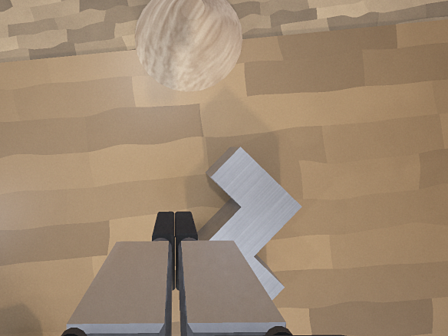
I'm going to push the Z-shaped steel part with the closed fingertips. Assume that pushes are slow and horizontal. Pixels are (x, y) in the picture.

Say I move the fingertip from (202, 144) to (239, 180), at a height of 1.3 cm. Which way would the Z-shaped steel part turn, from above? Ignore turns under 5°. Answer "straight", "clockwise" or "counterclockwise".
clockwise
